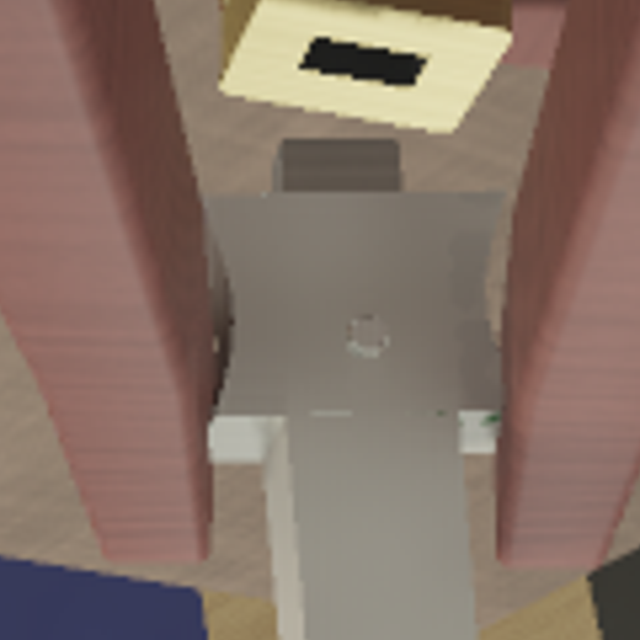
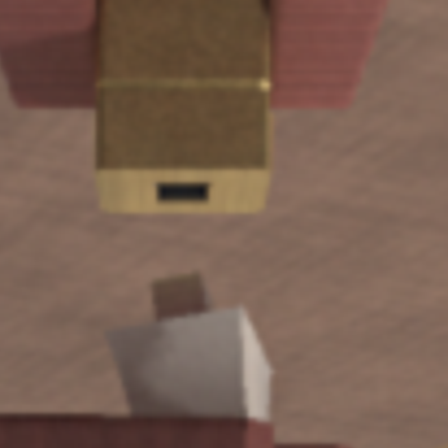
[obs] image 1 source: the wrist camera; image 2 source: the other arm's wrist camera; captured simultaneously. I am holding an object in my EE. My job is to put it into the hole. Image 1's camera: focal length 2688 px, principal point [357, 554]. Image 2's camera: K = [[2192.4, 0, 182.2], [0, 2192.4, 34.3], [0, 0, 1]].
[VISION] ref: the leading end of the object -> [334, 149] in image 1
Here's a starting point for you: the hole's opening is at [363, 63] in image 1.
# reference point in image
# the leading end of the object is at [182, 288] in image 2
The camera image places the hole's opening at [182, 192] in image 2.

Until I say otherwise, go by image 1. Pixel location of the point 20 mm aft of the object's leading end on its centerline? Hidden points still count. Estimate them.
[358, 437]

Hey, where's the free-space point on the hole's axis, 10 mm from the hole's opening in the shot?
[362, 190]

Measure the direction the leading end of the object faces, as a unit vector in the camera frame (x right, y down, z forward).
[-0.08, -0.97, 0.23]

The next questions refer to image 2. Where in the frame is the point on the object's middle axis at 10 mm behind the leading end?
[200, 414]

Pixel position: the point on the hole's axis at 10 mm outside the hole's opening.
[182, 321]

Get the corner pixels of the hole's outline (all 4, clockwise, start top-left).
[155, 181], [210, 181], [208, 202], [156, 202]

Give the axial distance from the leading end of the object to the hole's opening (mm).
7.2

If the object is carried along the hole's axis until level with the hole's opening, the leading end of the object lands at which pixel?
[182, 197]

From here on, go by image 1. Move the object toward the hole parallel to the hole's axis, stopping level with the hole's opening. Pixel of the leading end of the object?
[335, 57]

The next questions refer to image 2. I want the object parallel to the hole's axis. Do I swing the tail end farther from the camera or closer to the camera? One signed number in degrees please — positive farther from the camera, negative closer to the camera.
8

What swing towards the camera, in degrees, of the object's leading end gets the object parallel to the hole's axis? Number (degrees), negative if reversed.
8

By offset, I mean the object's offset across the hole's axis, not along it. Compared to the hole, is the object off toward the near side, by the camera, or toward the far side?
Toward the far side, 2.0 mm.

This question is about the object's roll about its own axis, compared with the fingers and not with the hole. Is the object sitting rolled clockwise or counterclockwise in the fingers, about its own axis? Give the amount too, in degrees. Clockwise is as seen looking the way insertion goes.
10° clockwise

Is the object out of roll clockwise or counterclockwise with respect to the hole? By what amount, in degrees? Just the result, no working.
7° counterclockwise
